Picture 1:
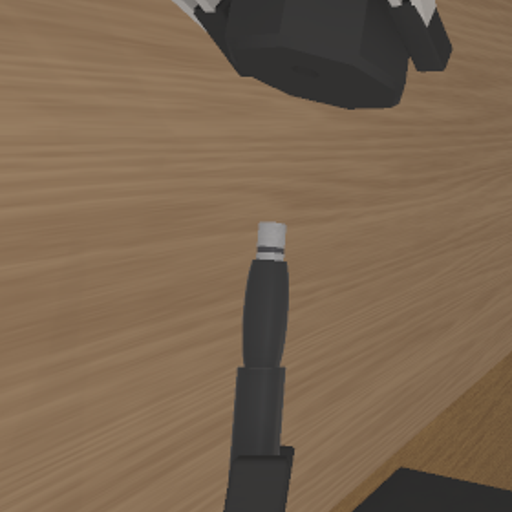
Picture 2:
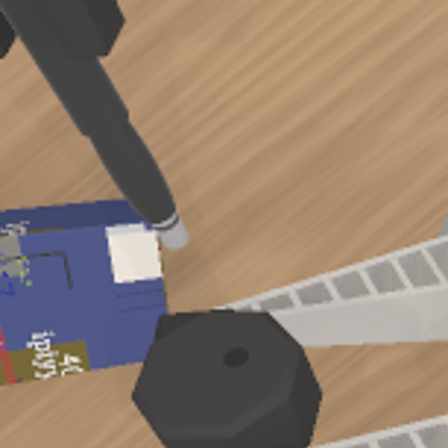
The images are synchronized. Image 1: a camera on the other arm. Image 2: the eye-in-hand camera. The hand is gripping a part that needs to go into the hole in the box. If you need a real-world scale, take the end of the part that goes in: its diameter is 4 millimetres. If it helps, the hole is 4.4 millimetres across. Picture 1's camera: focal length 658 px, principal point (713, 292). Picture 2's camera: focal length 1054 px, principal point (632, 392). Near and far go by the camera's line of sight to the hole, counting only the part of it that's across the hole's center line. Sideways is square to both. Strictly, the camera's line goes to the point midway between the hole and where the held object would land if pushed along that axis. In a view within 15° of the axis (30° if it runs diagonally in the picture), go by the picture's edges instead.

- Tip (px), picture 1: (272, 223)
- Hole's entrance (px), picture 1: (305, 71)
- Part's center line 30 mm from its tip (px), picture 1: (259, 394)
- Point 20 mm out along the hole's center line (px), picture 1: (288, 177)
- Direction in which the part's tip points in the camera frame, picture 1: [0.02, -1.00, 0.08]
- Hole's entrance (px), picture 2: (236, 357)
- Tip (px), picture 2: (176, 239)
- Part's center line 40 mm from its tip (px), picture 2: (49, 32)
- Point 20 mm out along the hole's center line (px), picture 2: (196, 281)
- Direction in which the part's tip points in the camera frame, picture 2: [0.03, 0.53, 0.85]
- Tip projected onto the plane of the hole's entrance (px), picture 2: (235, 352)
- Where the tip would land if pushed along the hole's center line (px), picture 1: (298, 70)
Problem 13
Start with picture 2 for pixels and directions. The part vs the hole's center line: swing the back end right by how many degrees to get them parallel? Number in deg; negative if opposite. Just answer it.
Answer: 3
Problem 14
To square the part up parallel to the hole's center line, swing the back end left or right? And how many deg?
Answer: Right, 3°
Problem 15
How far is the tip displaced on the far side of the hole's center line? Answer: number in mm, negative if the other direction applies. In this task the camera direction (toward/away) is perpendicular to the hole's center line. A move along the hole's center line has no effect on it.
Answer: 1.2
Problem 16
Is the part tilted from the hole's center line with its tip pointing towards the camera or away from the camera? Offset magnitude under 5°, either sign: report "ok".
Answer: ok
